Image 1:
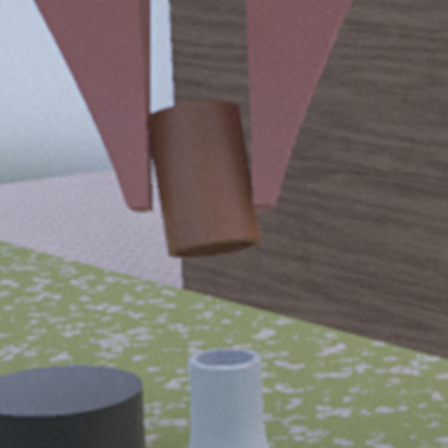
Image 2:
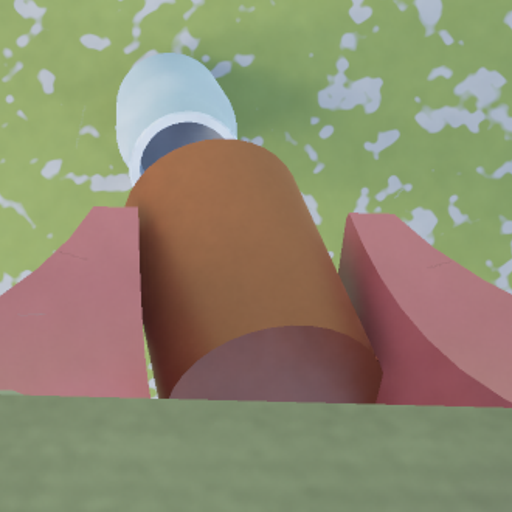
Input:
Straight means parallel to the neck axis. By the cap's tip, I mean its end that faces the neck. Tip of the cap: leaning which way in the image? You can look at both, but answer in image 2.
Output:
Left
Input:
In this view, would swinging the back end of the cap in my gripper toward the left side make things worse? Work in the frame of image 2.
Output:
No
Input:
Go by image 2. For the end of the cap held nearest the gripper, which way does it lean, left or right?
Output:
right
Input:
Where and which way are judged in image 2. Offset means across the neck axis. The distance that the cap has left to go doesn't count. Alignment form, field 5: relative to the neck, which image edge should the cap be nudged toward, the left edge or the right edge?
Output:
Left edge
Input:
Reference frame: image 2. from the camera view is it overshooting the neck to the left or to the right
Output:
to the right
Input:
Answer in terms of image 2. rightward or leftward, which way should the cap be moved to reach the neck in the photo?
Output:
leftward
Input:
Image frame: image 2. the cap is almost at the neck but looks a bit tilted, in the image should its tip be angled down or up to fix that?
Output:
its tip should be angled down.
